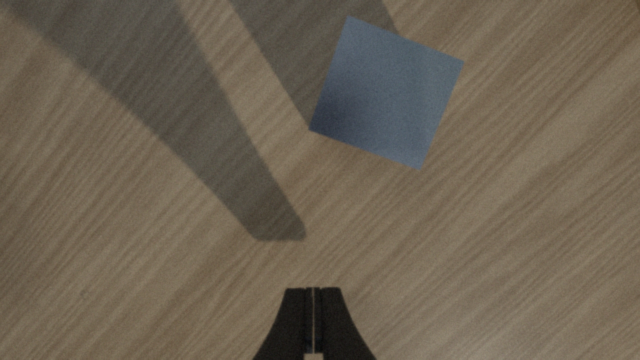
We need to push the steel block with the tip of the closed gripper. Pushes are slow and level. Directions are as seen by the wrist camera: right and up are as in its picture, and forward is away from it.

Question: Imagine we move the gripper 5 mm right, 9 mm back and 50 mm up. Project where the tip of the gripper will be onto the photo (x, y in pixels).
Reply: (329, 125)

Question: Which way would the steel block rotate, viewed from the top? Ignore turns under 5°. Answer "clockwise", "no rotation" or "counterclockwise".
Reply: clockwise
